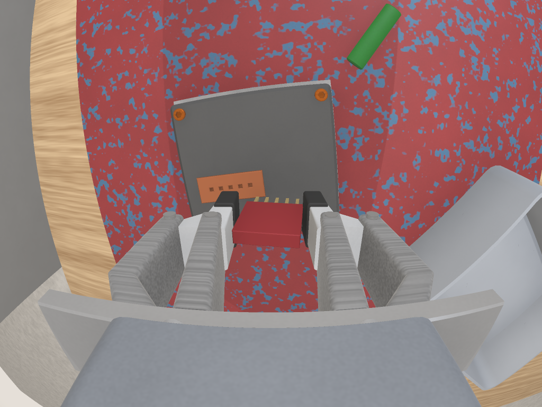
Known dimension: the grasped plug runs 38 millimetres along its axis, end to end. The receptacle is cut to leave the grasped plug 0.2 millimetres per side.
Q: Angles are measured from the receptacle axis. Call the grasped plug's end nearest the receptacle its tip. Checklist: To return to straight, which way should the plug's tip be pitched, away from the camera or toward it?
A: The tip should be pitched 6° away from the camera.
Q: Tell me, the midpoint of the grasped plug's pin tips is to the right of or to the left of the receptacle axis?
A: Right
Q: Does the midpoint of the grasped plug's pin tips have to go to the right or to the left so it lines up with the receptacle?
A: Left
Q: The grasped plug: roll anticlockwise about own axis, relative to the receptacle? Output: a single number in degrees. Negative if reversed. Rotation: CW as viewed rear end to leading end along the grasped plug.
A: -7
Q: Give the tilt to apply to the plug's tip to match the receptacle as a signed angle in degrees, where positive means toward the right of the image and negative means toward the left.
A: -5°
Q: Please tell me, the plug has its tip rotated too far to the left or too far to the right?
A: Too far to the right.
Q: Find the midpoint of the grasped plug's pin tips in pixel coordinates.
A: [277, 199]
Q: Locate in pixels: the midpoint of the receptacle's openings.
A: [230, 187]
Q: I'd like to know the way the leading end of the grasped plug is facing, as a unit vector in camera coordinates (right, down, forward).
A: [0.14, -0.43, 0.89]
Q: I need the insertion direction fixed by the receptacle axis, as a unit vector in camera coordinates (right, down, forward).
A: [0.03, -0.36, 0.93]
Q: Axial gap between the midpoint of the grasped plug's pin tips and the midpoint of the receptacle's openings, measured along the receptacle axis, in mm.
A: 1.4 mm
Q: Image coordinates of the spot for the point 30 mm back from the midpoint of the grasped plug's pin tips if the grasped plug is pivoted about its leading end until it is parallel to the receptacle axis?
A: [276, 224]
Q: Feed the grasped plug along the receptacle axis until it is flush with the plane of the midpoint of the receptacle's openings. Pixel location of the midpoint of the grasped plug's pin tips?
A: [277, 198]
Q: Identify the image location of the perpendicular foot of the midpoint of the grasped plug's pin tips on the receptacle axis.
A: [229, 188]
